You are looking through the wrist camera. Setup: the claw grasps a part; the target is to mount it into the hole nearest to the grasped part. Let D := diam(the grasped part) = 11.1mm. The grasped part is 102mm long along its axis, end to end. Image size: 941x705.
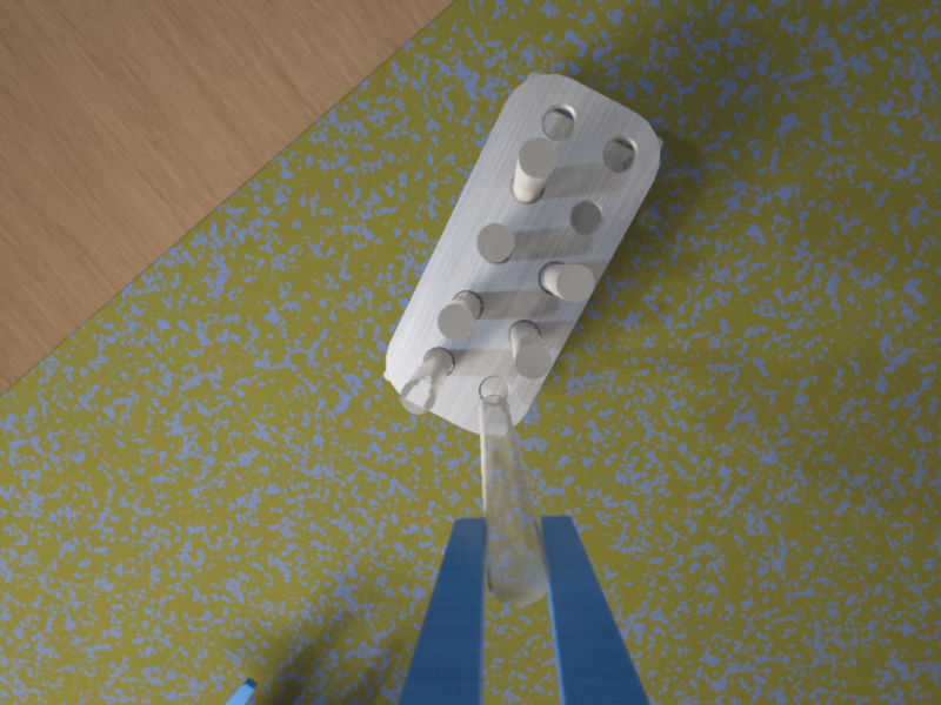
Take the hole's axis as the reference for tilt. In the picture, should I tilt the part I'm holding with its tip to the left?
No
